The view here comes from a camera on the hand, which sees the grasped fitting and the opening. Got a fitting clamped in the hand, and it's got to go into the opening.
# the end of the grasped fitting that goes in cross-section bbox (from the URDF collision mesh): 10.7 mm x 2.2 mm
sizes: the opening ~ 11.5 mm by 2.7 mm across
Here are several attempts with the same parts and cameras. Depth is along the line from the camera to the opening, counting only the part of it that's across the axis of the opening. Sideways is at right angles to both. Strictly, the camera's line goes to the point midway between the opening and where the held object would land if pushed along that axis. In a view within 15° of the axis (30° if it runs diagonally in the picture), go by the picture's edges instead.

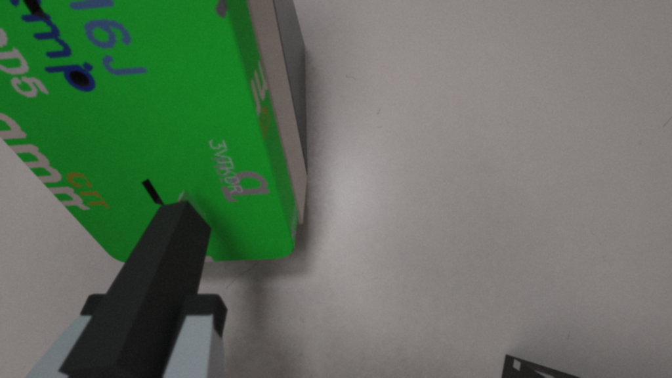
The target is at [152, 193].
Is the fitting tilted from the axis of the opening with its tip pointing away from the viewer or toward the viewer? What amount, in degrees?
0 degrees
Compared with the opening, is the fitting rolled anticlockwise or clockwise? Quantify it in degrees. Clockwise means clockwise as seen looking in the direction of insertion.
Anticlockwise, 11 degrees
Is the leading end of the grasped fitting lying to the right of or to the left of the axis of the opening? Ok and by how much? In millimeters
Right, 11 mm

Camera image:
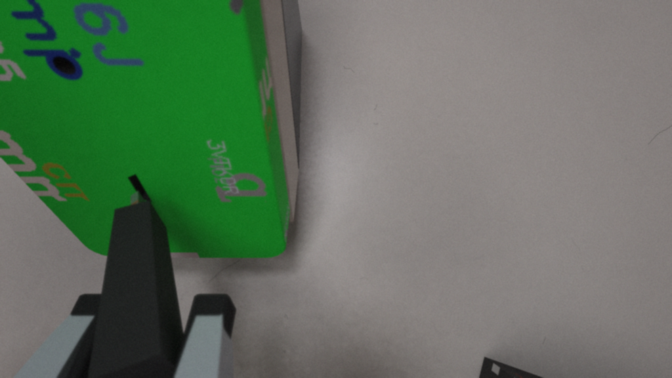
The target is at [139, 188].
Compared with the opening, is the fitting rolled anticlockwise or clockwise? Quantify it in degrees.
0 degrees
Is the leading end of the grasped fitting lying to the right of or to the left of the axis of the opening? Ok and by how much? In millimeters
Right, 2 mm

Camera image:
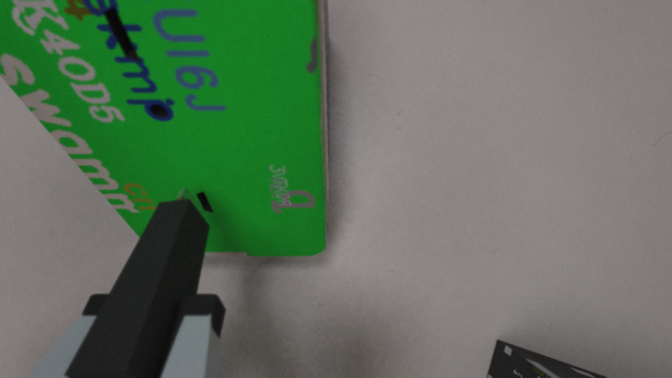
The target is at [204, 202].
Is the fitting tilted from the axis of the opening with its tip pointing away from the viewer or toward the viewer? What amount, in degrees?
Away, 3 degrees
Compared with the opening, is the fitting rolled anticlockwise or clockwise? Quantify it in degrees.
Anticlockwise, 10 degrees
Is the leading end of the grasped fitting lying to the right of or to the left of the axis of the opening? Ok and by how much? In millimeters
Left, 4 mm

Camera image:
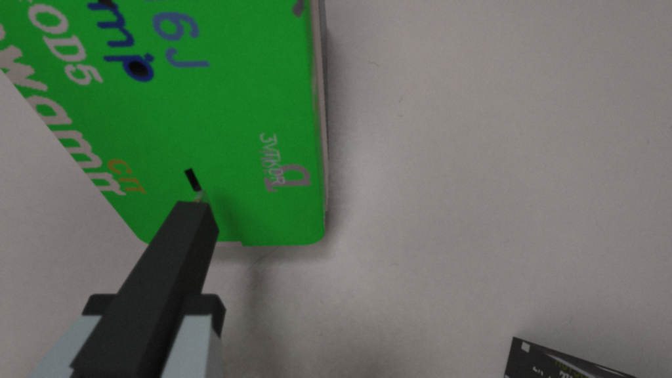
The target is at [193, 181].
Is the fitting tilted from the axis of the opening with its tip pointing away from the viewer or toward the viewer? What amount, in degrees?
0 degrees
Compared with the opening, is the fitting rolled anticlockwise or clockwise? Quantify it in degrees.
Clockwise, 2 degrees
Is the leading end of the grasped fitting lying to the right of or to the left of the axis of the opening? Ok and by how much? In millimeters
Right, 5 mm

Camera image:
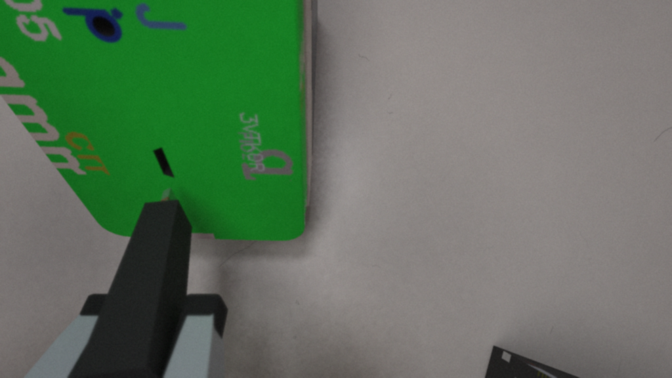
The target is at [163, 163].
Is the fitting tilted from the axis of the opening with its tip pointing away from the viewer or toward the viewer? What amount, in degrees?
Away, 4 degrees
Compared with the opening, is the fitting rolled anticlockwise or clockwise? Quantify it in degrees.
Anticlockwise, 3 degrees
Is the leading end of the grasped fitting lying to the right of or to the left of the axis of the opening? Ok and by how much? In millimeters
Right, 6 mm

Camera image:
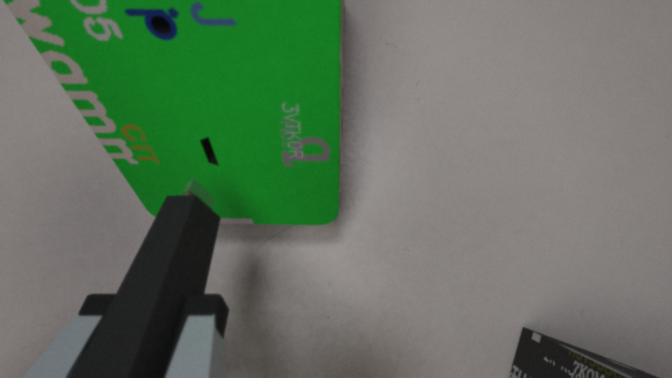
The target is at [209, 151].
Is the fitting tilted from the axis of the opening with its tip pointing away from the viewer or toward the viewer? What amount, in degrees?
Toward, 10 degrees
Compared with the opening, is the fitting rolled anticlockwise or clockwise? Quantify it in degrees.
Anticlockwise, 13 degrees
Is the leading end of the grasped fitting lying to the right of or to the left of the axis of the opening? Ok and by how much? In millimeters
Right, 1 mm

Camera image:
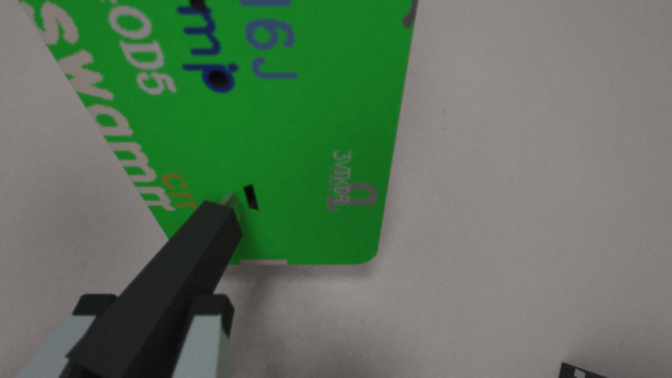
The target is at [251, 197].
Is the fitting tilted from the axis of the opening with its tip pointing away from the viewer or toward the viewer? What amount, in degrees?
Toward, 6 degrees
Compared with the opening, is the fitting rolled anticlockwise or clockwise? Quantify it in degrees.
0 degrees
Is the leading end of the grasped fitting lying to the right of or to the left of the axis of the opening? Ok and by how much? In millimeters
Left, 4 mm

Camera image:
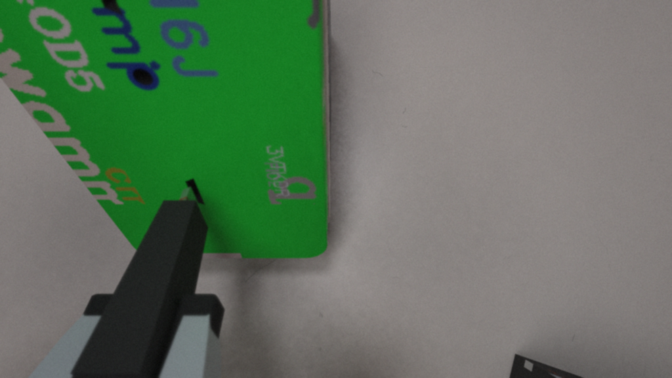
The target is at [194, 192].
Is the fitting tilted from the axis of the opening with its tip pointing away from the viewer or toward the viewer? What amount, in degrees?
0 degrees
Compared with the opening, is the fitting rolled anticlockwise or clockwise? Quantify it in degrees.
0 degrees
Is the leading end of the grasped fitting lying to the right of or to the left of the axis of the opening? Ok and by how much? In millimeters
0 mm
